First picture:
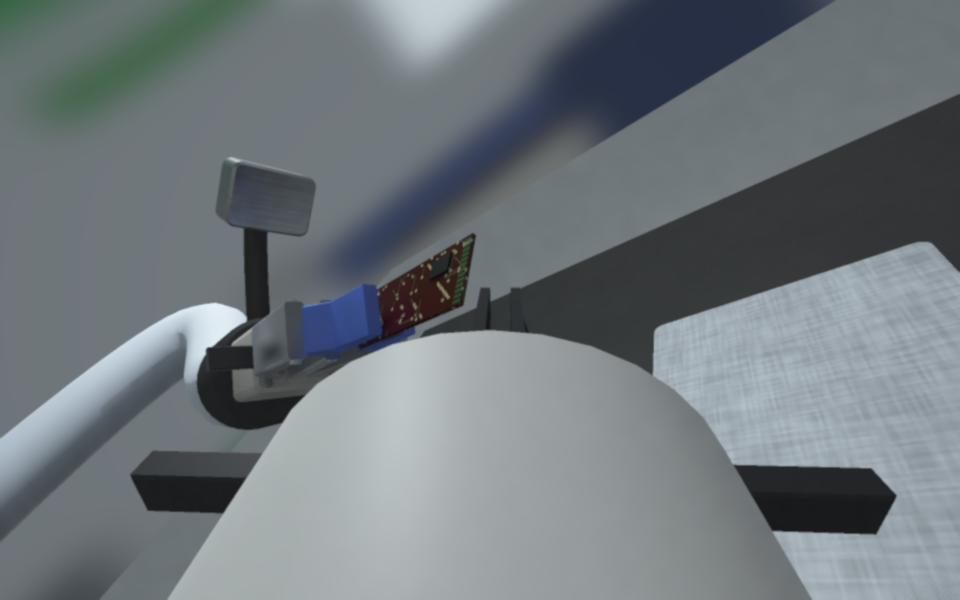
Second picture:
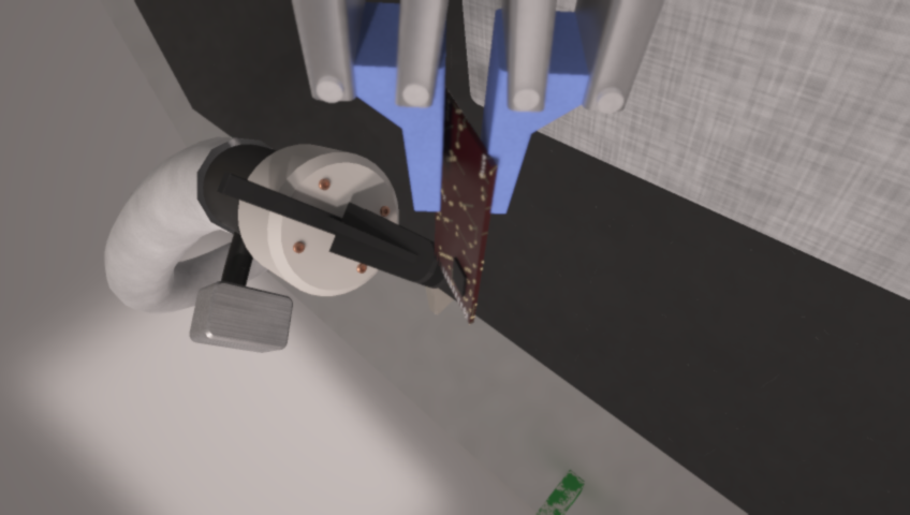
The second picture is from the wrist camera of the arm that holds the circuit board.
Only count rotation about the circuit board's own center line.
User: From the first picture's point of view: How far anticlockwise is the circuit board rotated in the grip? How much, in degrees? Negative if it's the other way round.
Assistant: -23.9
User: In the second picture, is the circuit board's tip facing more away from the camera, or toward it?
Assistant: away
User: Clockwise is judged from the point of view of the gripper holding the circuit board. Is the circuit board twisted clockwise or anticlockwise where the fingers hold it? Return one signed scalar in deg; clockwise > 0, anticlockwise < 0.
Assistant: -23.9
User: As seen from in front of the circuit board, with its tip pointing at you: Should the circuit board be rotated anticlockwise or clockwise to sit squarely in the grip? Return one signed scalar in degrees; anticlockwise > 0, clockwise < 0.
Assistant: +23.9
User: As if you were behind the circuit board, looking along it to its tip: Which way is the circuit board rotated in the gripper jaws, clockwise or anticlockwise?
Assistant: anticlockwise
